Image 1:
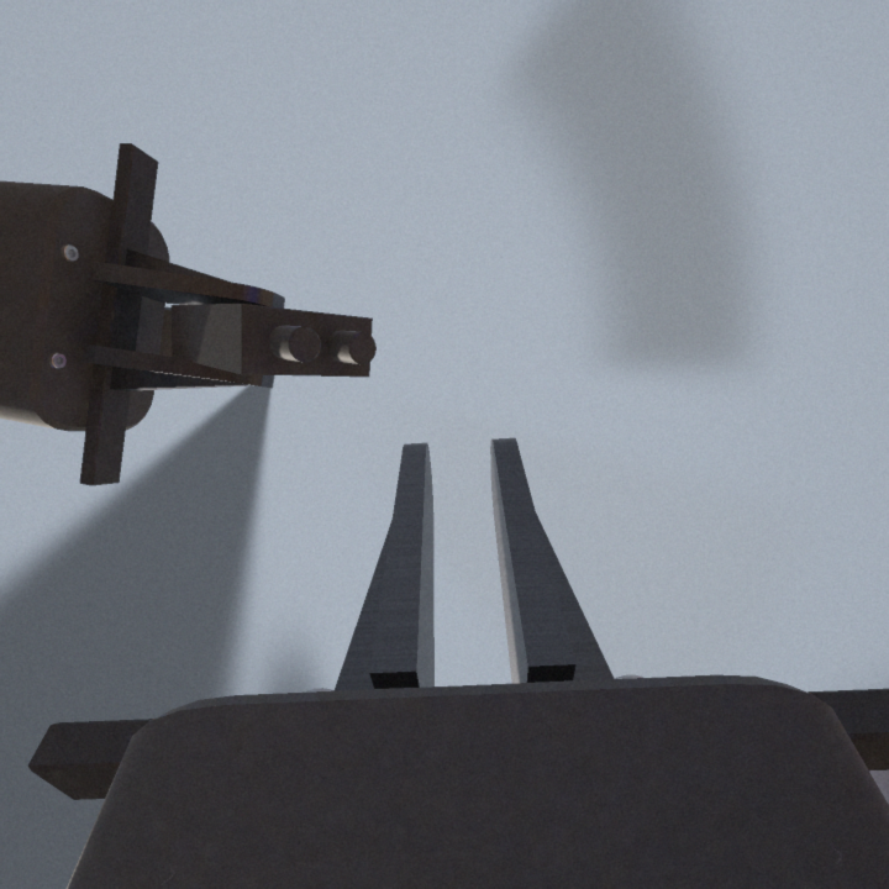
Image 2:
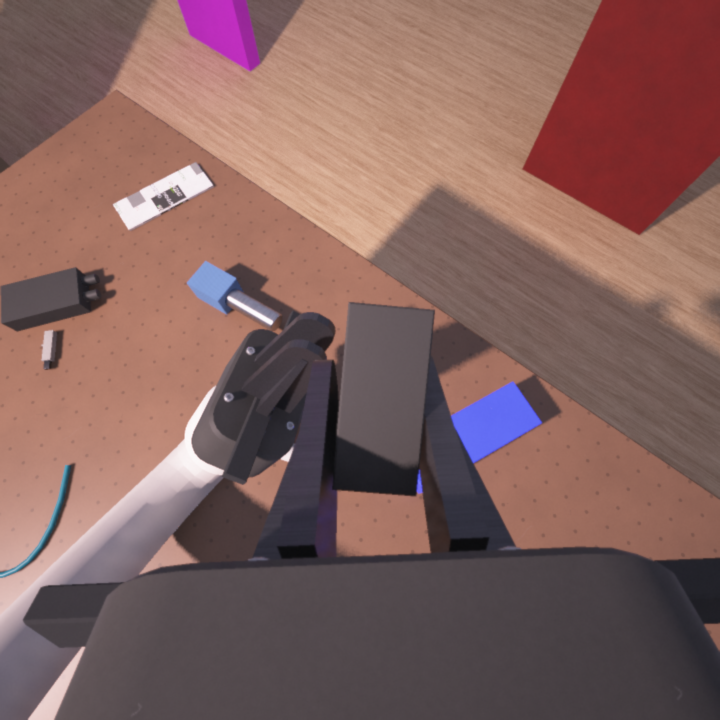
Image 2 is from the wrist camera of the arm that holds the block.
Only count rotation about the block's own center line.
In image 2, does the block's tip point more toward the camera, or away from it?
away

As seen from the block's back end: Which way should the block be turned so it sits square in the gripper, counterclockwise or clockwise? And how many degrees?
counterclockwise, 8 degrees

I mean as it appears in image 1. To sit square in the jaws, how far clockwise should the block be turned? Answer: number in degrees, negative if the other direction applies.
8

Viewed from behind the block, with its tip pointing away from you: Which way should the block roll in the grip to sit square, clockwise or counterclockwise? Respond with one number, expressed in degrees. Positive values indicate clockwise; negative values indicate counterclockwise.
-8

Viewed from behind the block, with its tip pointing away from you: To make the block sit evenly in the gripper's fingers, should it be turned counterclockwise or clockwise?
counterclockwise
